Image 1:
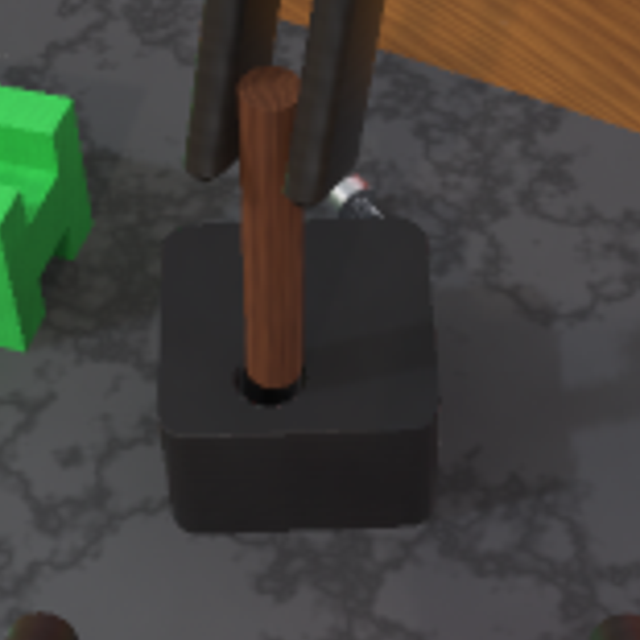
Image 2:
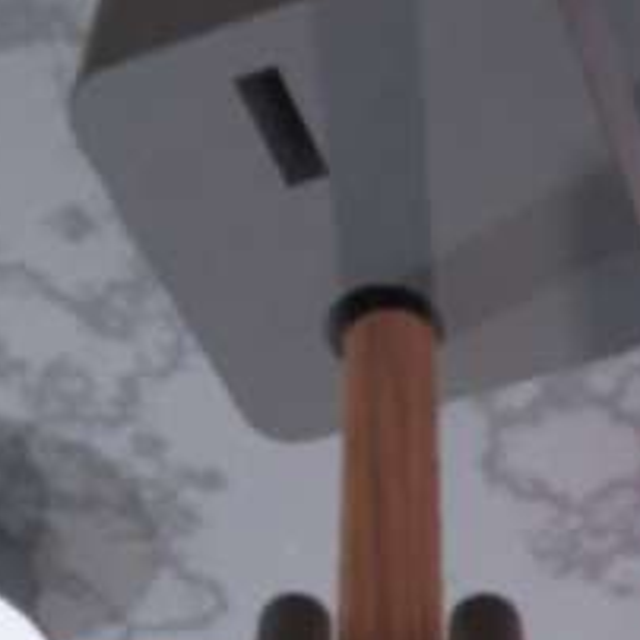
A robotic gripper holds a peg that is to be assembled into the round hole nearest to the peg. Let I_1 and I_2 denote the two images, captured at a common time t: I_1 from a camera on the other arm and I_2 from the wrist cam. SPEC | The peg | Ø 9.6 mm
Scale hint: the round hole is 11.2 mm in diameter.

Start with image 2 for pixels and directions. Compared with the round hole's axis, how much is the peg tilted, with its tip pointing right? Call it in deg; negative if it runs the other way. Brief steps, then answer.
Tip at x=390, y=346
30 mm back along its center line: x=390, y=549
If it were straight, that would be at x=380, y=549
The difference has a component of 10.0 px right
At about 10.75 px/mm, that's 10.0 / 10.75 = 0.9 mm
Its tail end leans asin(0.9 / 30) = 2° that way, so its tip points left
=> -2
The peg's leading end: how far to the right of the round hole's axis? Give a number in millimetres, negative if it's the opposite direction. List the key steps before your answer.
Tip at x=390, y=346, round hole at x=383, y=330
Gap along the axis ≈ 3.2 mm
Pushed straight in, it lands at x=391, y=327
Its miss has a component of 7.7 px right
Scale that way ≈ 9.42 px/mm
Offset = 7.7 / 9.42 = 0.8 mm
=> 0.8
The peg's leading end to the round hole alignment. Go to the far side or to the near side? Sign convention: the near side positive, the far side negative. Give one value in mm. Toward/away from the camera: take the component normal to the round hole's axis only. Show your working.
Image 2: tip at x=390, y=346, round hole at x=383, y=330
Image 1: tip at x=274, y=366, round hole at x=269, y=378
Let g be the gap along the axis, d the offset away from image 2's camera, and s the offset to the right in image 2
s ≈ 0.8 mm
In image 2 it looks 1.7 mm out along the axis: 0.62 g + 0.79 d = 1.7
In image 1 it looks 2.0 mm out along the axis: 0.63 g - 0.7 d - 0.35 s = 2.0
Solving: g = 3.2 mm, d = -0.4 mm
=> -0.4
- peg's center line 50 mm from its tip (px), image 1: x=271, y=160
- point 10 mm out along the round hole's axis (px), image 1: x=267, y=341
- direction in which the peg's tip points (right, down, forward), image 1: [-0.04, 0.52, 0.85]
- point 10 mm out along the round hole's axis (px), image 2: x=380, y=390
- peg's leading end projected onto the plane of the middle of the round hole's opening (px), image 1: x=275, y=377
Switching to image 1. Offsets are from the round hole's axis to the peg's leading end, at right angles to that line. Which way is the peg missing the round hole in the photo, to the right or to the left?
It's missing it to the right.
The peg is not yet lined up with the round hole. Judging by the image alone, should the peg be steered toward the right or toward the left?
Toward the left
